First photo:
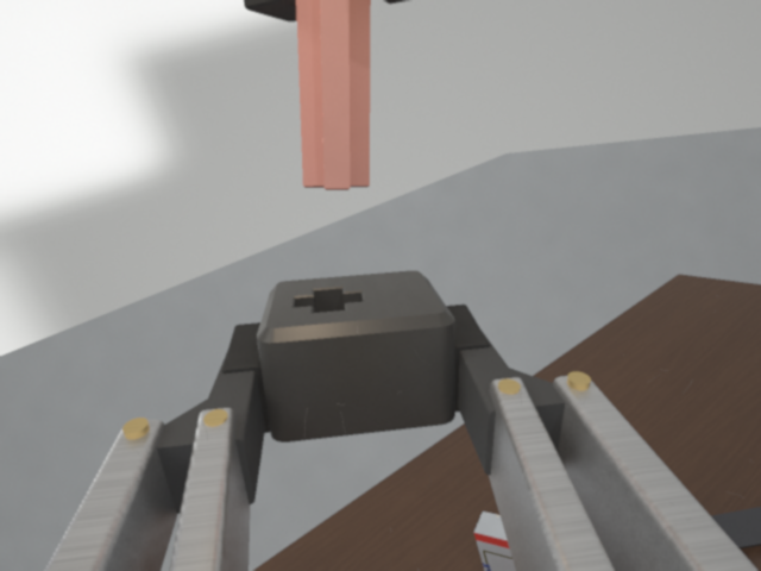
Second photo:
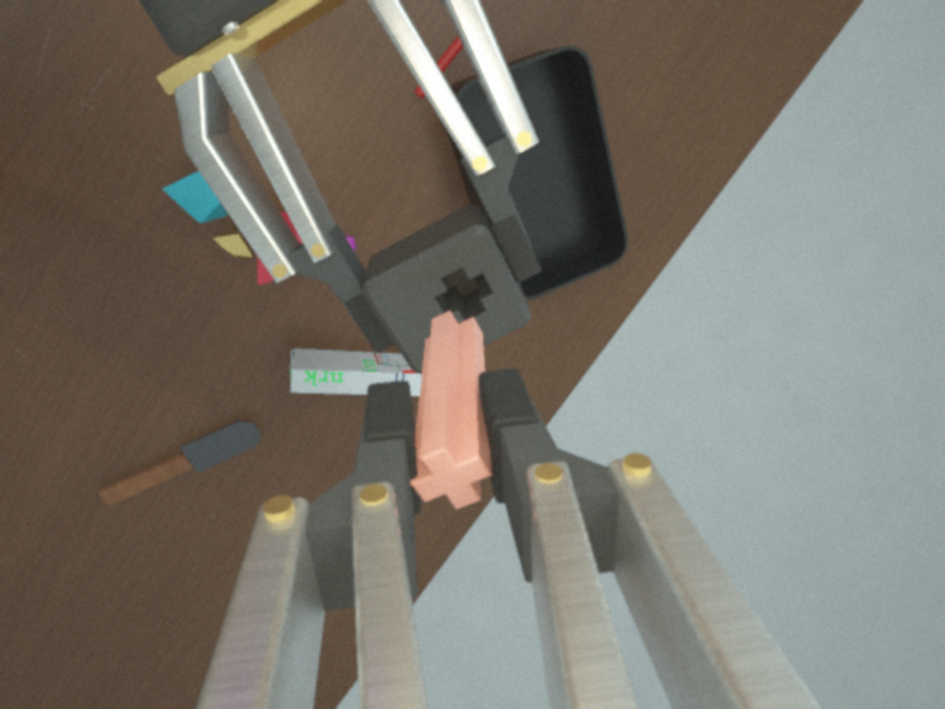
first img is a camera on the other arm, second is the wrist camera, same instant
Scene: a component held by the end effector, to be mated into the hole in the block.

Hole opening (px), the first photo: [328, 298]
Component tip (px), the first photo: [336, 186]
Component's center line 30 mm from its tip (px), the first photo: [334, 44]
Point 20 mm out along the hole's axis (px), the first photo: [321, 220]
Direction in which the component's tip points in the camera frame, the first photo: [-0.01, 0.95, 0.31]
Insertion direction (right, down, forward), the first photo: [0.05, 0.95, 0.32]
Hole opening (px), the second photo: [464, 295]
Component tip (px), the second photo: [454, 335]
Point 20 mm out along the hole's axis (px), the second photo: [468, 322]
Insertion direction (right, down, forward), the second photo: [-0.07, -0.47, 0.88]
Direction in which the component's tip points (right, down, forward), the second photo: [-0.02, -0.50, 0.87]
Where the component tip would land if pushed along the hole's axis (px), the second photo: [449, 296]
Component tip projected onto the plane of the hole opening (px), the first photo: [345, 299]
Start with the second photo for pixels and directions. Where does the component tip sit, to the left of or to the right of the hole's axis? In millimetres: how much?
Left, 4.5 mm
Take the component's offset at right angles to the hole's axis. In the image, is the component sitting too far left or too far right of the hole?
Left
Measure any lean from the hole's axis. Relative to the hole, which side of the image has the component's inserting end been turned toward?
Right
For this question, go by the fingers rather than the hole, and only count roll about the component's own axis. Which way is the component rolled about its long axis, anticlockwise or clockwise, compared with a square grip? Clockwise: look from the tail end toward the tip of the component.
Anticlockwise
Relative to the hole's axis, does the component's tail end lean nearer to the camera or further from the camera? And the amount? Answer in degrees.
Further, 1°
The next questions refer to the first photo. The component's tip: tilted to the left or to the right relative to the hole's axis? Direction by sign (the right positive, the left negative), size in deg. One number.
-4
